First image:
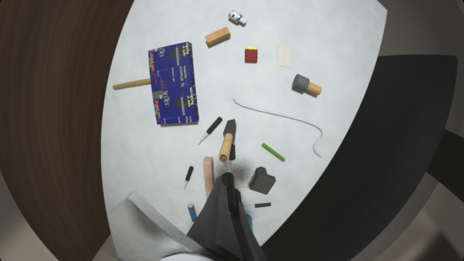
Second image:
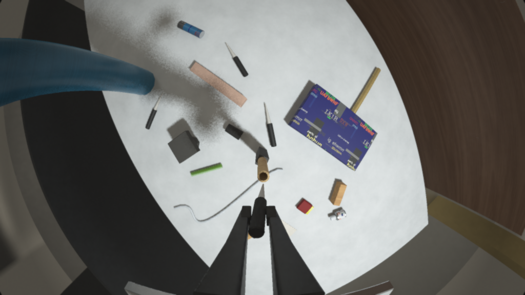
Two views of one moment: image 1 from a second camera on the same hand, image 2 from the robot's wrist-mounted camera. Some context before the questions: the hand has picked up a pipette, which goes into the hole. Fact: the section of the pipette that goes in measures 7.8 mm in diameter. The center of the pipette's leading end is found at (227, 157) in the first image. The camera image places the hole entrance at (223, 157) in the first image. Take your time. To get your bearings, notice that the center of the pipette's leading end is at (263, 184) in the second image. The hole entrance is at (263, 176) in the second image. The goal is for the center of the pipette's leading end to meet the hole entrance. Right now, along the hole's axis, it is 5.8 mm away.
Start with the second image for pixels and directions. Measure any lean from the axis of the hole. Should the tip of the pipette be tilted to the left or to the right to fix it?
The tip should be tilted to the left.

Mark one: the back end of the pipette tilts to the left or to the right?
left

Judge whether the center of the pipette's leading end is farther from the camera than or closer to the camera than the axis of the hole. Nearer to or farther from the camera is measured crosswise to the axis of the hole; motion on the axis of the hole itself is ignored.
Farther

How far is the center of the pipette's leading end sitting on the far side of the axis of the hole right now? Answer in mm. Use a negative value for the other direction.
6.9

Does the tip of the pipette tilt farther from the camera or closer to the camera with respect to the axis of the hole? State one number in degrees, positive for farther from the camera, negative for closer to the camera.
-4

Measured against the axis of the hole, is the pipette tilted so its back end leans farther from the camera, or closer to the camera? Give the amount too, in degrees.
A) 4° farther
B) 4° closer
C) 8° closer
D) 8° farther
A
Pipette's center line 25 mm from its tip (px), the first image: (227, 168)
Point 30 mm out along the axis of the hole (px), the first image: (220, 170)
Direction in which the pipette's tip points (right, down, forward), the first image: [-0.04, -0.32, 0.94]
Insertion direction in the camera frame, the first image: [0.06, -0.30, 0.95]
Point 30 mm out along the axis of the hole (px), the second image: (264, 185)
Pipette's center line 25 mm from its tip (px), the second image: (261, 194)
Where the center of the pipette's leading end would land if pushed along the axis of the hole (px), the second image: (263, 182)
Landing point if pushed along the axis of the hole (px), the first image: (228, 155)
